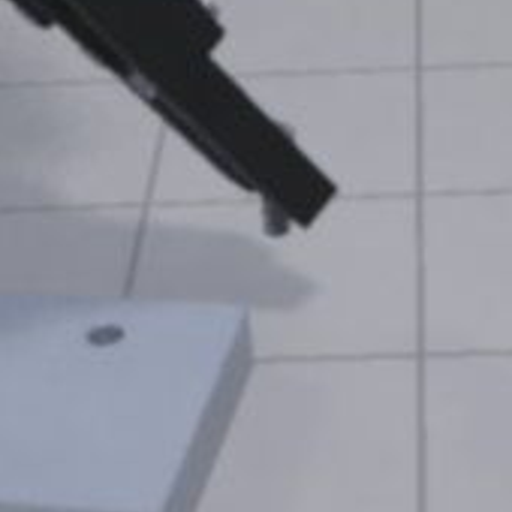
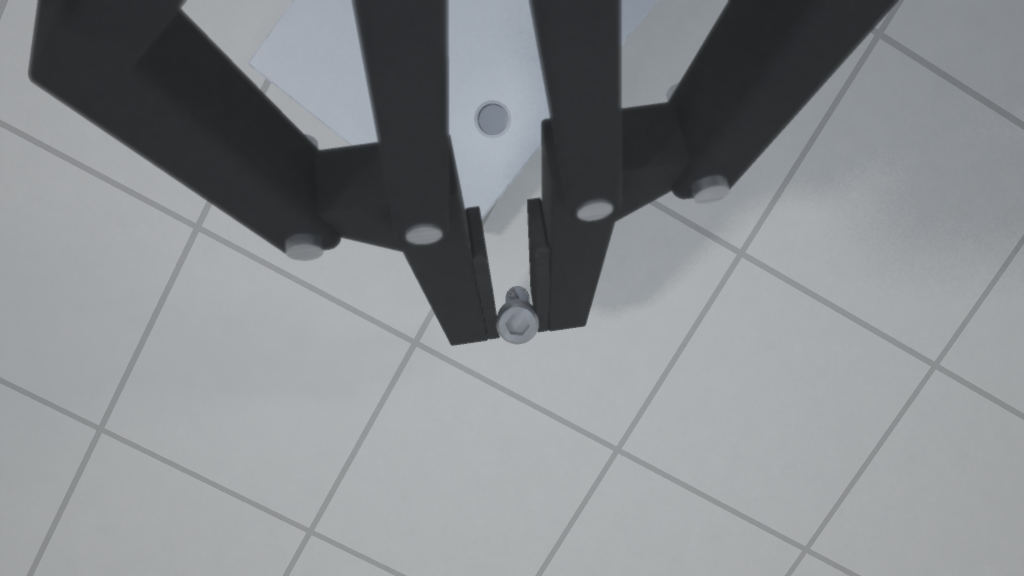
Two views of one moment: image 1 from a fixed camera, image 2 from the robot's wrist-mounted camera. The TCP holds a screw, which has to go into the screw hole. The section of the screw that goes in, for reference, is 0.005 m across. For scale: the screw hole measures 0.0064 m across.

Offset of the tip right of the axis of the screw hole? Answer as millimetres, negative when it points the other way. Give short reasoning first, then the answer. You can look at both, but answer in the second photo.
Tip at (517, 296), screw hole at (492, 119)
Gap along the axis ≈ 5.7 mm
Pushed straight in, it lands at (517, 291)
Its miss has a component of 23.8 px right
Scale that way ≈ 4.74 px/mm
Offset = 23.8 / 4.74 = 5.0 mm
Answer: +5.0
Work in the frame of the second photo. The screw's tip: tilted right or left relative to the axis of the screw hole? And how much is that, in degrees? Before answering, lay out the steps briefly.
Tip at (517, 296)
20 mm back along its center line: (517, 324)
If it were straight, that would be at (518, 320)
The difference has a component of 1.4 px left
At about 5.48 px/mm, that's 1.4 / 5.48 = 0.3 mm
Its tail end leans asin(0.3 / 20) = 1° that way, so its tip points right
Answer: right, 1°
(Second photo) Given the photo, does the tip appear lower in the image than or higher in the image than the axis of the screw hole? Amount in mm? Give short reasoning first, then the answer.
Tip at (517, 296), screw hole at (492, 119)
Gap along the axis ≈ 5.7 mm
Pushed straight in, it lands at (517, 291)
Its miss has a component of 171.7 px down in the image
Scale that way ≈ 4.75 px/mm
Offset = 171.7 / 4.75 = 36.1 mm
Answer: lower, 36.1 mm
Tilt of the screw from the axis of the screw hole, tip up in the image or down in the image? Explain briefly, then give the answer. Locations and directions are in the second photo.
Tip at (517, 296)
20 mm back along its center line: (517, 324)
If it were straight, that would be at (518, 320)
The difference has a component of 3.7 px down in the image
At about 5.31 px/mm, that's 3.7 / 5.31 = 0.7 mm
Its tail end leans asin(0.7 / 20) = 2° that way, so its tip points up in the image
Answer: up
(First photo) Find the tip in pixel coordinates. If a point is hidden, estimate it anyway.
(277, 230)
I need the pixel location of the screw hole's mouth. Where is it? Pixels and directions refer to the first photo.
(105, 332)
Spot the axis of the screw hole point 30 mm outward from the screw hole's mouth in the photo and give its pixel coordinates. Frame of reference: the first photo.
(80, 182)
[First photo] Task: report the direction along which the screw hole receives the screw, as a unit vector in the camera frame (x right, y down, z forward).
[0.06, 0.80, 0.60]
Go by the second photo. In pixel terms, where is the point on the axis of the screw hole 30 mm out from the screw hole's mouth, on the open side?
(489, 116)
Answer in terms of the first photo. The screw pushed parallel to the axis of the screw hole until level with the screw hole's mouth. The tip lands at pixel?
(279, 257)
